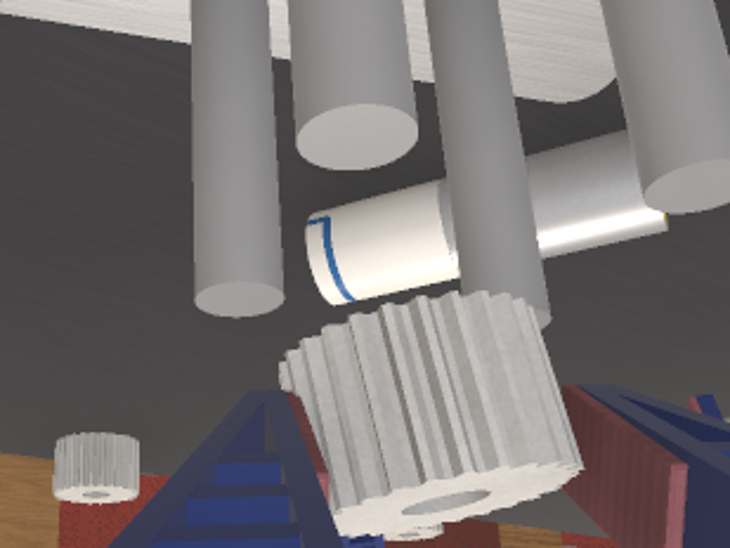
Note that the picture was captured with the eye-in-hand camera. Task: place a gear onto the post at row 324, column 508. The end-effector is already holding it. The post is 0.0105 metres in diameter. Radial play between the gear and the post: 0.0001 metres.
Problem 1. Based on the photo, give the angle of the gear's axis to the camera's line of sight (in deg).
72 deg

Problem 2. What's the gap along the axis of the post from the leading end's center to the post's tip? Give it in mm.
2.6 mm

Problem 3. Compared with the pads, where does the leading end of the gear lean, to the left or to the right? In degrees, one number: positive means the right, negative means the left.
-8

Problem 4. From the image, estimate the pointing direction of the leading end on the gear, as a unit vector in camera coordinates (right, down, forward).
[-0.18, -0.90, 0.39]

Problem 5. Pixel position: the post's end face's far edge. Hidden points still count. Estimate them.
(508, 338)

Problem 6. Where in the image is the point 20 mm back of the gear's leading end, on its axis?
(445, 501)

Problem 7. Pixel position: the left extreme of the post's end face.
(466, 328)

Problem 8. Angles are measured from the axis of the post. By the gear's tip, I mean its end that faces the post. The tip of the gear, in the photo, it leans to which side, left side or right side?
left

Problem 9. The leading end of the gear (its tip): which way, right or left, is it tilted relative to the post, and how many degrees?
Left, 8°

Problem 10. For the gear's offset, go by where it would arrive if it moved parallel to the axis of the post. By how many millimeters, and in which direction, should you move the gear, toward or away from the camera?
3.2 mm away from the camera

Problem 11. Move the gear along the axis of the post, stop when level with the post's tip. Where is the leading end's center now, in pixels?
(402, 327)

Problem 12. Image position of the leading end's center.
(404, 345)

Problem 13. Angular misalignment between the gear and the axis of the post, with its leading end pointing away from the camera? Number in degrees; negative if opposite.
-2

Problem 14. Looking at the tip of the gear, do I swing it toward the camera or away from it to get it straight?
Away
